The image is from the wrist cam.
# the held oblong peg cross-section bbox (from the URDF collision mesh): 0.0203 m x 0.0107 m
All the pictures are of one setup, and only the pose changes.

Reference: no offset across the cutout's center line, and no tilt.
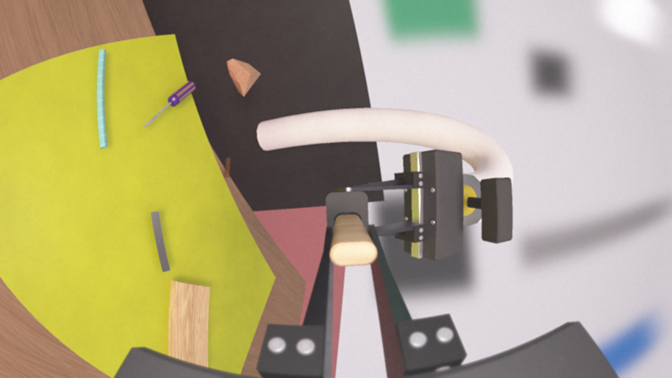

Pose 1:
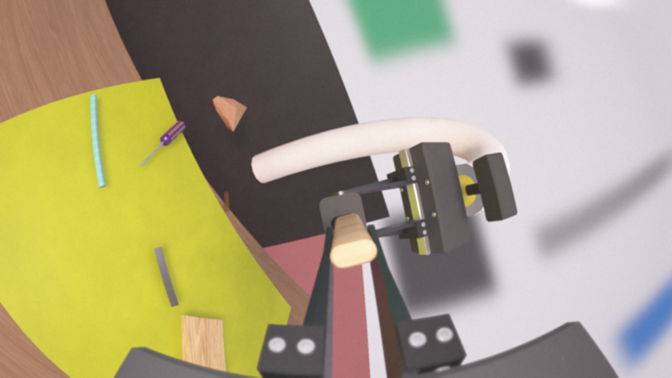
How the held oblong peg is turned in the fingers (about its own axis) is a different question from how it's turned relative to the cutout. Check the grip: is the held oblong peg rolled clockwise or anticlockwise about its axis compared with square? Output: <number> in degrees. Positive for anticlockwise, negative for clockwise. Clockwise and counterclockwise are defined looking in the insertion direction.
+12
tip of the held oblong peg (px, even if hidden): (347, 221)
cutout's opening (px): (344, 223)
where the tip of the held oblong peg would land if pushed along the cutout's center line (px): (347, 221)
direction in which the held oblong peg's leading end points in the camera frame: [0.02, -0.02, 1.00]

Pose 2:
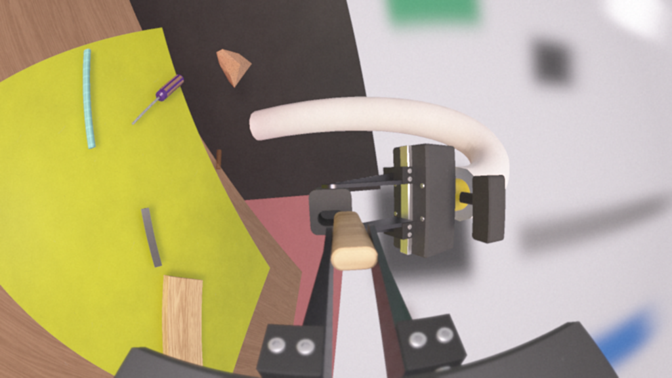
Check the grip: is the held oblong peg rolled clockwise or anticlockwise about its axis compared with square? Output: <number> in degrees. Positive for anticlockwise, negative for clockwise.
0
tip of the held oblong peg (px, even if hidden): (346, 217)
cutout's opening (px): (331, 218)
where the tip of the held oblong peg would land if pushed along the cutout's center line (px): (346, 217)
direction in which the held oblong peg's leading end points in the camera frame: [0.01, -0.07, 1.00]

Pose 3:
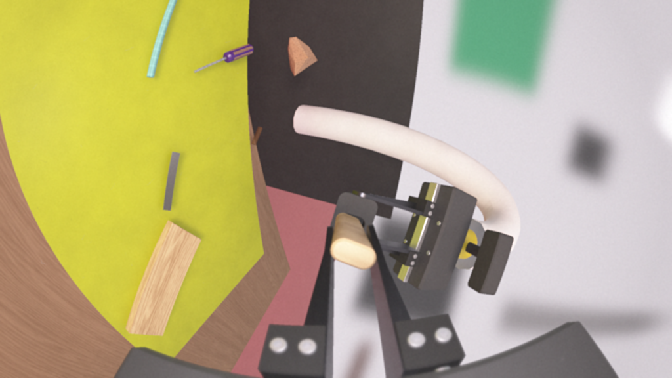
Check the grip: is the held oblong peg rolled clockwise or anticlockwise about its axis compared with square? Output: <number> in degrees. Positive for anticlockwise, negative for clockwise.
-25
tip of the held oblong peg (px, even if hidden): (347, 221)
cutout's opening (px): (352, 222)
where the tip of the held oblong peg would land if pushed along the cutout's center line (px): (348, 219)
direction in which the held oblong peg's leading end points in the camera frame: [0.02, -0.02, 1.00]

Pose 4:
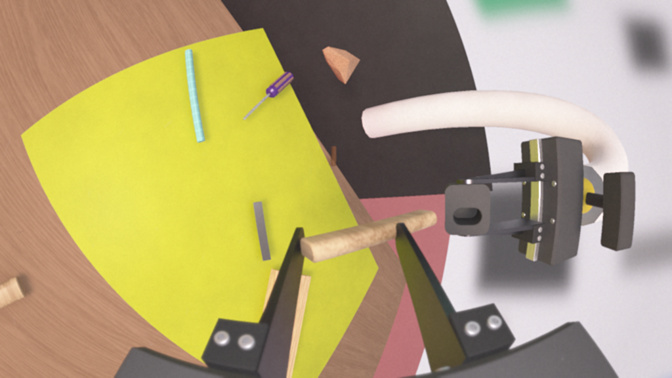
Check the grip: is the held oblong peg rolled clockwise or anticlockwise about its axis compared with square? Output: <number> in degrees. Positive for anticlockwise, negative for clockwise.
+4
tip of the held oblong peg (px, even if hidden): (426, 217)
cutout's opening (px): (467, 216)
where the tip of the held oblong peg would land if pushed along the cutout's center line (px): (427, 215)
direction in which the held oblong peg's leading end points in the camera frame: [0.86, -0.11, 0.49]

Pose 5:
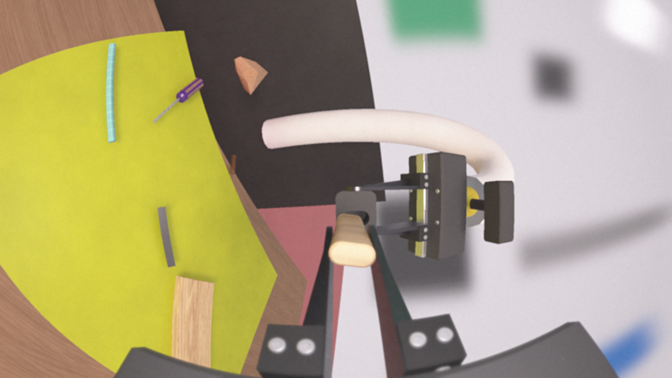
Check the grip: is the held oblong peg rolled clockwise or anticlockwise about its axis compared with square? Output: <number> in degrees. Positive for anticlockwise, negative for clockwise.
-10
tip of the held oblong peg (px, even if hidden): (349, 220)
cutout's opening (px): (356, 218)
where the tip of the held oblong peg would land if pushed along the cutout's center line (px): (348, 218)
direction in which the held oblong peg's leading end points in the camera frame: [0.04, -0.03, 1.00]

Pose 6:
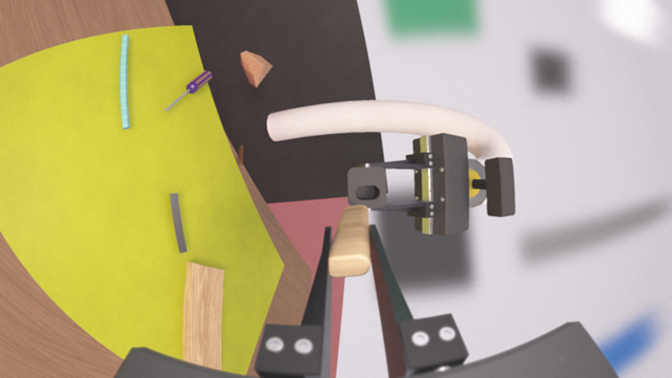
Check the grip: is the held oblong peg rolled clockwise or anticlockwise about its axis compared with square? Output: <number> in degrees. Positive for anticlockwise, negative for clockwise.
+6
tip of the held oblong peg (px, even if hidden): (355, 211)
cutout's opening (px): (367, 192)
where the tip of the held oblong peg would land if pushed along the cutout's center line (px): (354, 207)
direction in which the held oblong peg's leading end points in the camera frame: [0.12, -0.17, 0.98]

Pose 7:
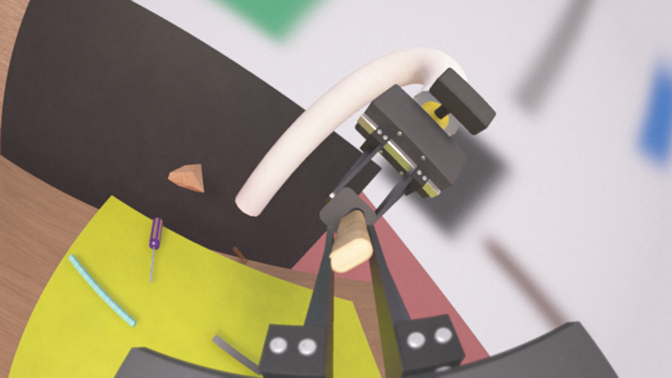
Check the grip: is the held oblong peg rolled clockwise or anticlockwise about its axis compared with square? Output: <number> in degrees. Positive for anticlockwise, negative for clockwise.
+30
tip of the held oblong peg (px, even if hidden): (351, 219)
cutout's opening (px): (352, 219)
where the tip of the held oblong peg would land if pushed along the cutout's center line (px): (351, 219)
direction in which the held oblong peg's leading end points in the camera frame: [0.07, -0.04, 1.00]
